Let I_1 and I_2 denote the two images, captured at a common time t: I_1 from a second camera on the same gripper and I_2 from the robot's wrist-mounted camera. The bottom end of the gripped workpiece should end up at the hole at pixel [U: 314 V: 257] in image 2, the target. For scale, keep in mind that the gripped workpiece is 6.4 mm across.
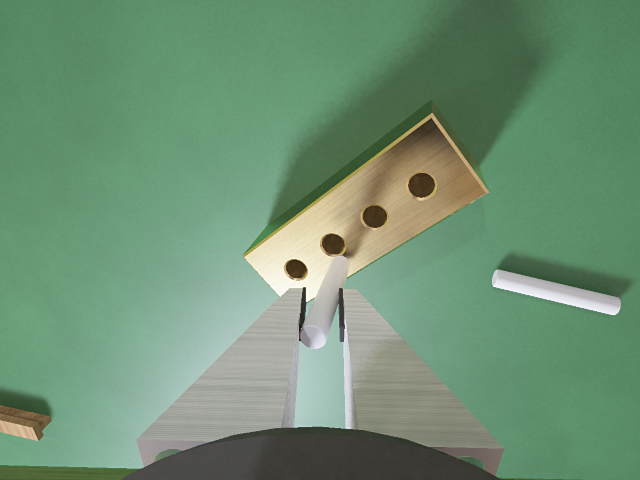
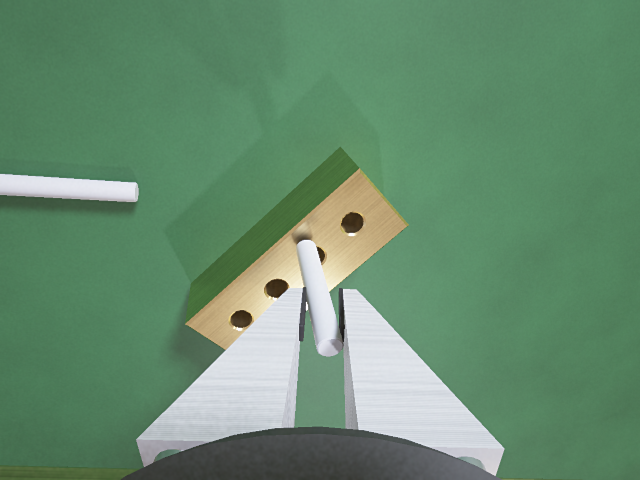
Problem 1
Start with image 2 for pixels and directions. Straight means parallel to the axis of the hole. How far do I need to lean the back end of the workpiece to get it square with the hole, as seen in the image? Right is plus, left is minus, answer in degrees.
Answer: 2.9°
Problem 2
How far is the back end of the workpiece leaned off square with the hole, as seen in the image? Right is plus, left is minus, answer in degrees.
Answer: -2.9°
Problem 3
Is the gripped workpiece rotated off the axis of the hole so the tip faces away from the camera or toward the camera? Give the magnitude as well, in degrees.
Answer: toward, 5.1°
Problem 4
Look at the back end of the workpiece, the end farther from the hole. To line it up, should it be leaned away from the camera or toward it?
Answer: Toward it
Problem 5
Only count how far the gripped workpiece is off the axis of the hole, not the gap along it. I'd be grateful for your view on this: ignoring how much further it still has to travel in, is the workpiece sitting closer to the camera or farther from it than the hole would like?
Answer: closer
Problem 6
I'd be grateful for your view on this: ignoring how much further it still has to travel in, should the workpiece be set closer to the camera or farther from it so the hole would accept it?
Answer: farther
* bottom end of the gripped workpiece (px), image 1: (340, 264)
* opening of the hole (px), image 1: (332, 245)
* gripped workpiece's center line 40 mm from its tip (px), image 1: (313, 334)
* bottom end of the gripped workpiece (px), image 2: (305, 247)
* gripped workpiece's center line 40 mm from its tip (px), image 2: (329, 343)
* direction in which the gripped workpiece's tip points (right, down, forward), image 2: [-0.17, -0.55, 0.82]
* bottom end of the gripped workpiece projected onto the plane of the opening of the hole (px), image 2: (304, 244)
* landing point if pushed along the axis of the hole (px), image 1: (341, 260)
